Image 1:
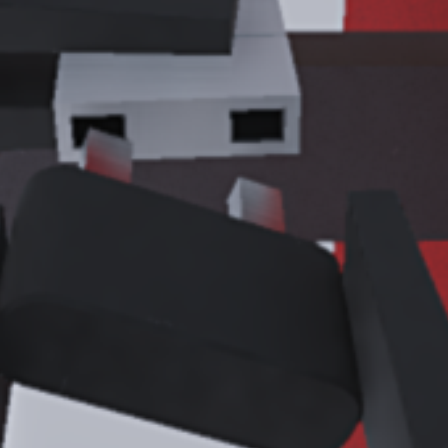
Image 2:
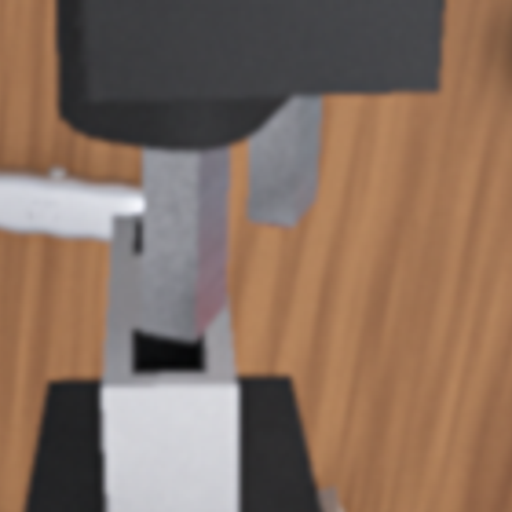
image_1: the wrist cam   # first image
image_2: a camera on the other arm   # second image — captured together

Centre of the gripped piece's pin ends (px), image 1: (181, 169)
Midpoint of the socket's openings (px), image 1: (178, 128)
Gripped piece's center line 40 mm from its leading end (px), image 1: (178, 371)
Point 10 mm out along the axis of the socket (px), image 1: (180, 167)
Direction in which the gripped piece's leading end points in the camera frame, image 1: [0.01, -0.54, 0.84]
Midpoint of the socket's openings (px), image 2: (167, 289)
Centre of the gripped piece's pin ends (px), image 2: (237, 265)
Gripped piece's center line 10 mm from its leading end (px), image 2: (240, 144)
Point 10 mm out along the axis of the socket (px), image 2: (164, 168)
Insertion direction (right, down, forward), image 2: [0.03, 0.89, 0.45]
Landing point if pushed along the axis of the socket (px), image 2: (237, 286)
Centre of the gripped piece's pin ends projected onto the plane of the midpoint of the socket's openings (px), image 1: (181, 162)
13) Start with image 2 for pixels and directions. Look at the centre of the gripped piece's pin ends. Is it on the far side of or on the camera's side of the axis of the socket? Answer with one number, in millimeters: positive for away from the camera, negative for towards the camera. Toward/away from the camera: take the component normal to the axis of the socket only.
0
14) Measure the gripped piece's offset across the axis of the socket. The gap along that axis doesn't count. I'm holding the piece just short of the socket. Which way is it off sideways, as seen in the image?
Right.
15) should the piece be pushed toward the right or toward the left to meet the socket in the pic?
toward the left
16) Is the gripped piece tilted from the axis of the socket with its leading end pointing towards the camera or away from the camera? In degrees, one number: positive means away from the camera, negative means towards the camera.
2
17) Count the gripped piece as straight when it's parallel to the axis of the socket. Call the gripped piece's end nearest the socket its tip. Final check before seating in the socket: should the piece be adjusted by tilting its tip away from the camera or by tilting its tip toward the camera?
It should be adjusted by tilting its tip 2° toward the camera.
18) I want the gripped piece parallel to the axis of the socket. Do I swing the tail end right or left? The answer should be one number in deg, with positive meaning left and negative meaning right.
2
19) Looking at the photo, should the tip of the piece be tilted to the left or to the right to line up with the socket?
To the right.
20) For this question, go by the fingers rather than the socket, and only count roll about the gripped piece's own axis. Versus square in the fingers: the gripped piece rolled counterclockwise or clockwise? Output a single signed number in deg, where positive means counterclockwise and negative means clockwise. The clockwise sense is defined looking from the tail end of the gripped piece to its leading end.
-23
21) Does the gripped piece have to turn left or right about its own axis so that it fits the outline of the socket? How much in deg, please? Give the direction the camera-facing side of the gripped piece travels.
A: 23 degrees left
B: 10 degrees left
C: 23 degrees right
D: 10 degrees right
C
